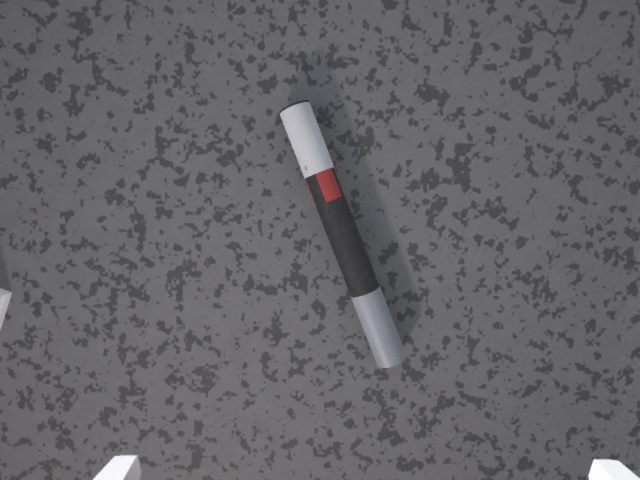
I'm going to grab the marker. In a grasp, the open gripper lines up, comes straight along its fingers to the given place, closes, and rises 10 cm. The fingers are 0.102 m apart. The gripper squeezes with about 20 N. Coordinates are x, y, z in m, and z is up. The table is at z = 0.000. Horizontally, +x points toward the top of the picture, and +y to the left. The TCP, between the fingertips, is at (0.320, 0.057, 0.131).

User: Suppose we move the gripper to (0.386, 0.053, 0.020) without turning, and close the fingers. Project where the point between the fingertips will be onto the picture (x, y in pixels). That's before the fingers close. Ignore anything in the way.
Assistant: (352, 186)

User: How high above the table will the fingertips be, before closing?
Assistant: 0.020 m

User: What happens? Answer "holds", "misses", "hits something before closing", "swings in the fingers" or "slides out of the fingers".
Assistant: misses
